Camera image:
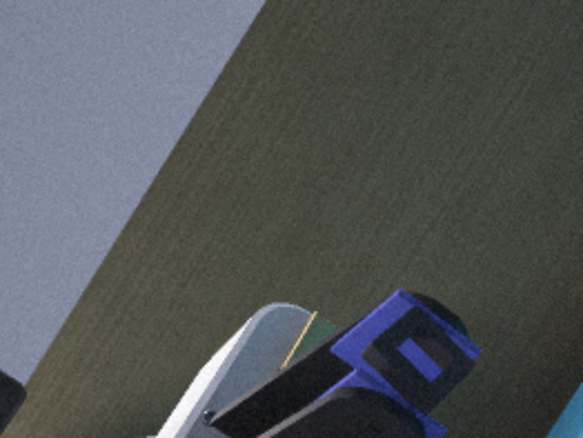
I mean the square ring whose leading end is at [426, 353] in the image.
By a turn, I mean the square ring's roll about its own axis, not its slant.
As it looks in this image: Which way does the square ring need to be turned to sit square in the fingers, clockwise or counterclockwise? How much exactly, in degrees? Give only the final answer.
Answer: 17° counterclockwise

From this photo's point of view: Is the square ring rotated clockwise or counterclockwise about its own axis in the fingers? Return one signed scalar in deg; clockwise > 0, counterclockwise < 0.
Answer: 17

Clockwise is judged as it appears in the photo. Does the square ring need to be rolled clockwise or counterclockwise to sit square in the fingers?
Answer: Counterclockwise

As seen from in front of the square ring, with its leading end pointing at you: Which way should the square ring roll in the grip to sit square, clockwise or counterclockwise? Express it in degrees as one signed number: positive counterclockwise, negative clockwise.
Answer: 17
